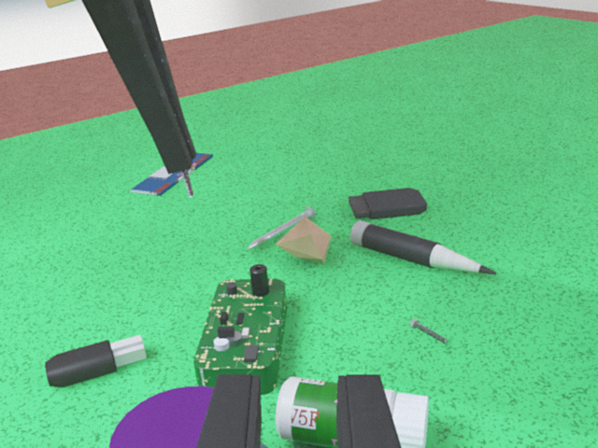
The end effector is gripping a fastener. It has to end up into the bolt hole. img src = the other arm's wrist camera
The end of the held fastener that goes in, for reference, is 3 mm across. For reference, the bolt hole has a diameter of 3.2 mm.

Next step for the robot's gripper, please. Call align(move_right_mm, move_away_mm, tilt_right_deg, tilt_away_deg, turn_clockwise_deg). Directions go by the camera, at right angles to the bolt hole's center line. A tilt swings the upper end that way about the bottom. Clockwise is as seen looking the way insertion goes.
align(29.0, -13.8, 5, 3, 0)

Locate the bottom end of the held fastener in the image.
[191, 195]

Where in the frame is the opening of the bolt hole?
[258, 268]

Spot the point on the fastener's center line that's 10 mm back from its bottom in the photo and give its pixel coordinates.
[186, 177]

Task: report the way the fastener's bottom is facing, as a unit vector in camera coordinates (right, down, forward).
[0.15, 0.85, 0.51]

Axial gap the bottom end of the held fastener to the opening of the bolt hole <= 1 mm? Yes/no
no

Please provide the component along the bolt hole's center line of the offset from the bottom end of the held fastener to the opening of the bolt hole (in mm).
39.7

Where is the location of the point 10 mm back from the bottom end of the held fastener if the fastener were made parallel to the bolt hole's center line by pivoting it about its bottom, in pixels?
[188, 177]

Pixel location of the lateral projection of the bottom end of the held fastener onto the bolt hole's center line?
[250, 199]
